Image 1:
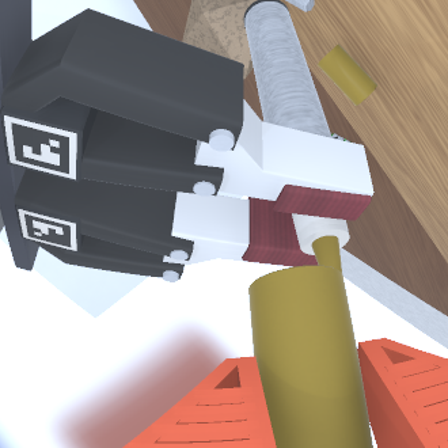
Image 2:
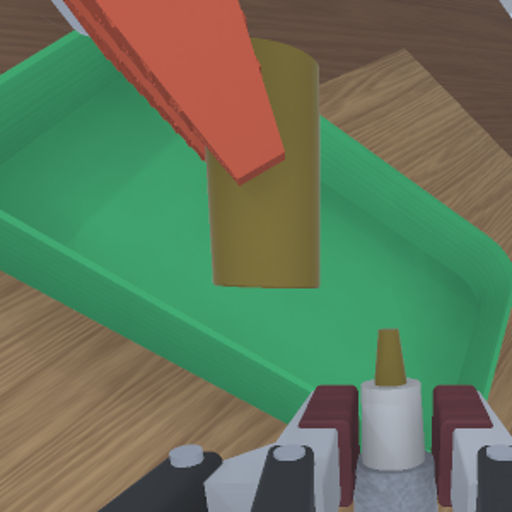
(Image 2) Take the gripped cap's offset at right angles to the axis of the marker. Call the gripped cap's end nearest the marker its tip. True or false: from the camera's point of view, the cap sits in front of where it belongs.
True
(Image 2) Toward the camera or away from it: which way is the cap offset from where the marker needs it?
Toward
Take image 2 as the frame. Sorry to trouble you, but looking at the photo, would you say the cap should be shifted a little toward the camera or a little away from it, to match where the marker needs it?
away
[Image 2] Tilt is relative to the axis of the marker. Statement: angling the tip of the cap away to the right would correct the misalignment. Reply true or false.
true
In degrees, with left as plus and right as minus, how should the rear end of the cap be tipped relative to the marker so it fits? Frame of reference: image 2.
+4°
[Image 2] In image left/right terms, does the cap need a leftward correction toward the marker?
No
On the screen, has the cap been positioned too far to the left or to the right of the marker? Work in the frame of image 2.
It has been positioned too far to the left.
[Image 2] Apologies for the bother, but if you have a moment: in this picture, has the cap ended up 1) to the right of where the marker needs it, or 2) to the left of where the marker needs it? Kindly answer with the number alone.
2
